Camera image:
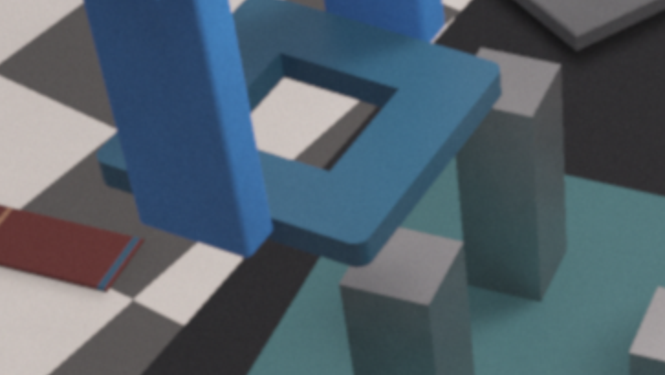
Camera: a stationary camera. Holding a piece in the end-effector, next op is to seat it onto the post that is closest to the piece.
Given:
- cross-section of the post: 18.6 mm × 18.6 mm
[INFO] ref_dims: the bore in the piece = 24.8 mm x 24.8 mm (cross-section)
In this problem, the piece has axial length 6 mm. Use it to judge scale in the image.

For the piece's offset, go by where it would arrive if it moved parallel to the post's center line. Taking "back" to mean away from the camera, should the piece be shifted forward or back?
back

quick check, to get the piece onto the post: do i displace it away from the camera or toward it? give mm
away from the camera, 3.1 mm

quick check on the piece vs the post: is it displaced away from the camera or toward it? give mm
toward the camera, 3.1 mm

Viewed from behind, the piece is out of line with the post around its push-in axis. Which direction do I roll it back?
Counterclockwise

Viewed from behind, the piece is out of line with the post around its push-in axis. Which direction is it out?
Clockwise

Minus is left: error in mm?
-13.8 mm

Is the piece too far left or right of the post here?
left
